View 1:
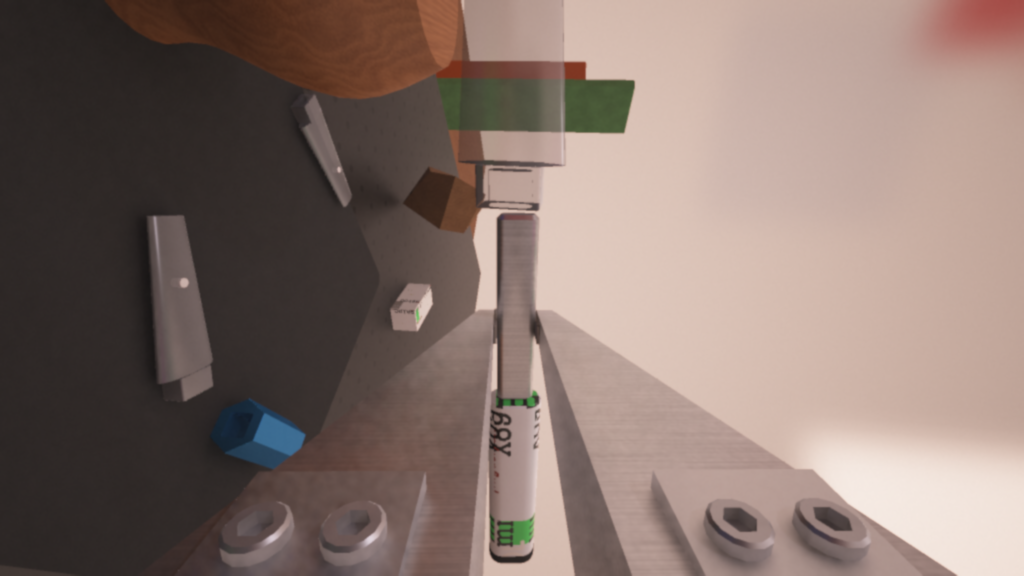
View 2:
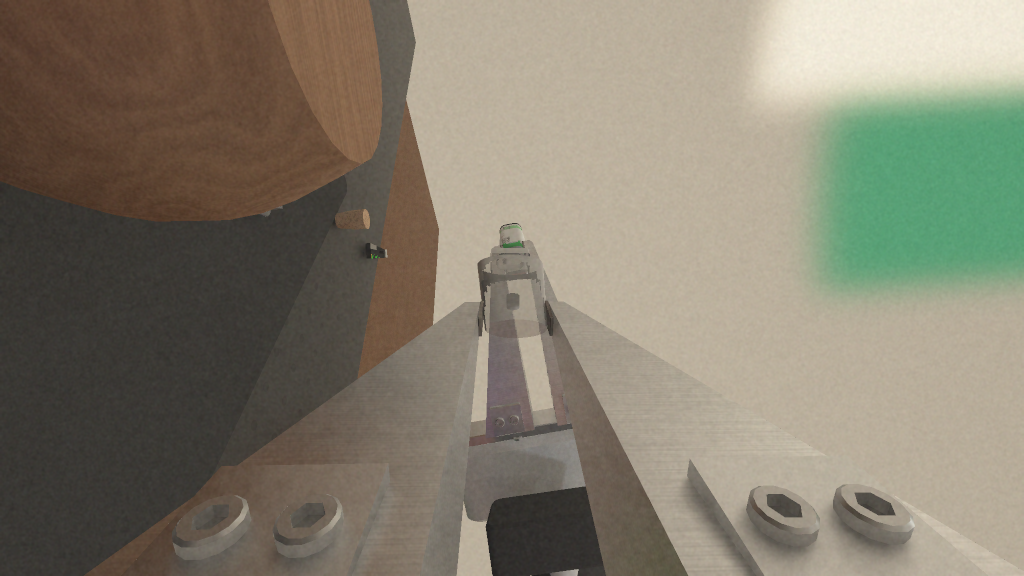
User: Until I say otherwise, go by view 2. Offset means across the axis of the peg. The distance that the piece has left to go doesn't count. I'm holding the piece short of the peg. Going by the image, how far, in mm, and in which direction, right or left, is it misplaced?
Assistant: 4 mm, left
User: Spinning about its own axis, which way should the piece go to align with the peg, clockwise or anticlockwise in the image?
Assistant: It should go anticlockwise.
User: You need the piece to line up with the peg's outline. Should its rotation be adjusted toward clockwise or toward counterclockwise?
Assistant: It should be adjusted toward counterclockwise.
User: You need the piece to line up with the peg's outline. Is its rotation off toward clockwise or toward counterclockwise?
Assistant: It's off toward clockwise.
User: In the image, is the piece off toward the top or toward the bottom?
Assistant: Top
